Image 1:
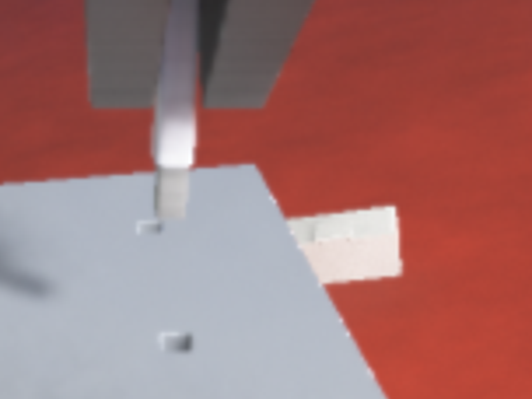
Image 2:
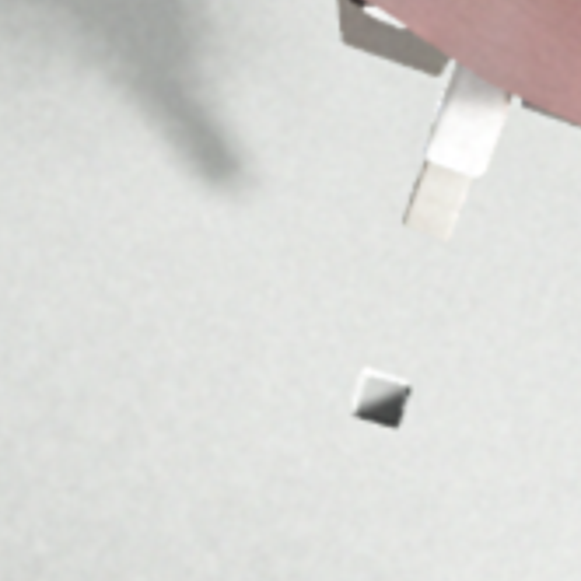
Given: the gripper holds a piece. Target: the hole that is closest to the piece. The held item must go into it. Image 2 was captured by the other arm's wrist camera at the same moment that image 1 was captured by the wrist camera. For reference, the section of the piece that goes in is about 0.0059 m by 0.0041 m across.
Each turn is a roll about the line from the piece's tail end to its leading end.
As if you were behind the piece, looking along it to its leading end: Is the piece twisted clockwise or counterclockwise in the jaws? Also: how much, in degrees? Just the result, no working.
clockwise, 1 degree
